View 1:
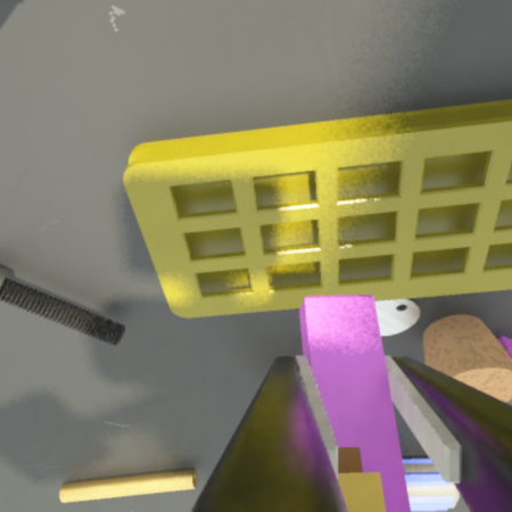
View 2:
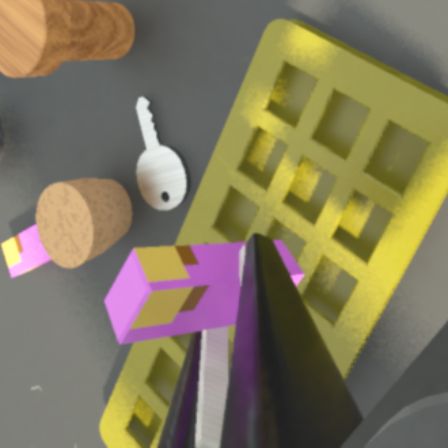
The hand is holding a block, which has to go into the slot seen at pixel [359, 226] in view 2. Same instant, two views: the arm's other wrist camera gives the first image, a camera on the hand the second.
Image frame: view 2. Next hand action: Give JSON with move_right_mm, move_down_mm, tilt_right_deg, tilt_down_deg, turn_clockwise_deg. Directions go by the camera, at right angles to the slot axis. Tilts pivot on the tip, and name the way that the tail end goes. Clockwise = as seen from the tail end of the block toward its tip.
{"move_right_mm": 8.1, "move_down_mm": -4.7, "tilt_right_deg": 18, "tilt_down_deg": 11, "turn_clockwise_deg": -8}
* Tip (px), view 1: (334, 301)
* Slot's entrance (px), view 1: (285, 192)
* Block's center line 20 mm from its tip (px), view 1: (347, 403)
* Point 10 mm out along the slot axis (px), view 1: (288, 217)
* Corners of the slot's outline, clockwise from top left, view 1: (252, 178), (315, 171), (317, 205), (257, 211)
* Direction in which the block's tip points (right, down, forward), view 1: [-0.02, -0.85, 0.52]
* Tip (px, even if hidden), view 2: (279, 278)
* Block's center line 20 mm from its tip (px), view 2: (212, 286)
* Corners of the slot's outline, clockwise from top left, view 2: (354, 189), (391, 214), (365, 263), (329, 237)
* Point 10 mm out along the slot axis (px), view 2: (346, 237)
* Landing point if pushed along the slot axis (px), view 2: (332, 237)
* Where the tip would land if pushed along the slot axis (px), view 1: (315, 203)
